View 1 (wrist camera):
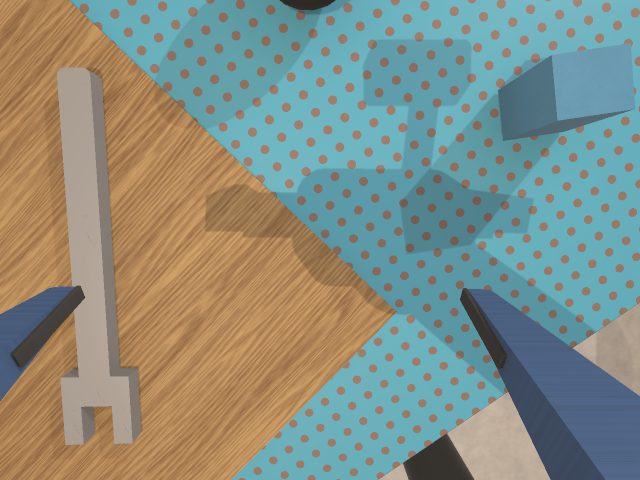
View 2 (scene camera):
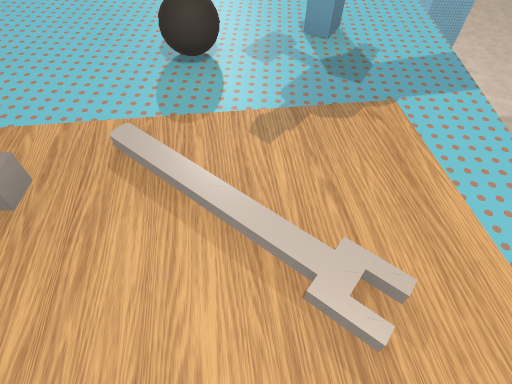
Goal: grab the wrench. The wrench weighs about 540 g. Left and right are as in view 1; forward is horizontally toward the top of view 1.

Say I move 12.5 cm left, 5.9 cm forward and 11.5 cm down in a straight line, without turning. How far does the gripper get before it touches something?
All the way
